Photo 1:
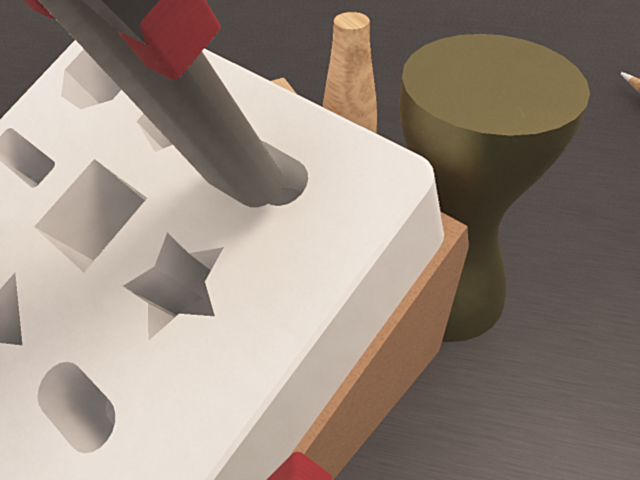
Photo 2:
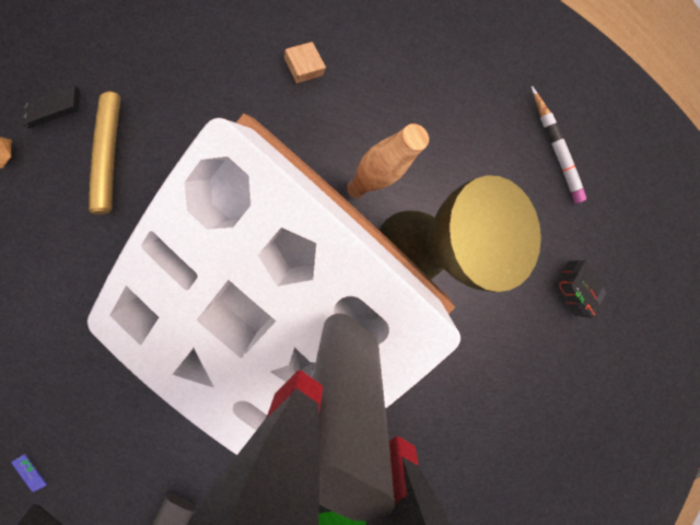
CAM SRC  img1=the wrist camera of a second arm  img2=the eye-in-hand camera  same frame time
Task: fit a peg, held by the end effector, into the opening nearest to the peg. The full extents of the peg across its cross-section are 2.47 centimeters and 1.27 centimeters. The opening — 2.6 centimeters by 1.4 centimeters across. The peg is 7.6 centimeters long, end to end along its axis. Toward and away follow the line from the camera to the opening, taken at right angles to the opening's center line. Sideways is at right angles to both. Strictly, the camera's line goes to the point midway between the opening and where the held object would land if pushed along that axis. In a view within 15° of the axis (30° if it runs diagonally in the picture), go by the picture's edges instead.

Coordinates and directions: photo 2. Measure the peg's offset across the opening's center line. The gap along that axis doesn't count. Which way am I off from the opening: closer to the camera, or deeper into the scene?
Deeper into the scene.
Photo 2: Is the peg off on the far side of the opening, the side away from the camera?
Yes
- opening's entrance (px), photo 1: x=265, y=171
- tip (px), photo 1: x=241, y=174
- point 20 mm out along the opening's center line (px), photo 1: x=234, y=127
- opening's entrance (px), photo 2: x=361, y=321
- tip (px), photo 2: x=351, y=337
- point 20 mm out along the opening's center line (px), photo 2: x=361, y=345
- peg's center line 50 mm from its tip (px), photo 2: x=347, y=420
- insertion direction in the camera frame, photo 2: [0.02, -0.26, 0.97]
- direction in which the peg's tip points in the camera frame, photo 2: [0.02, -0.26, 0.97]
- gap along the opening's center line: 7 mm
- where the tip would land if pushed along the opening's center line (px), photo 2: x=351, y=330
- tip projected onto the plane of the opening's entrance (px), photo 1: x=251, y=187
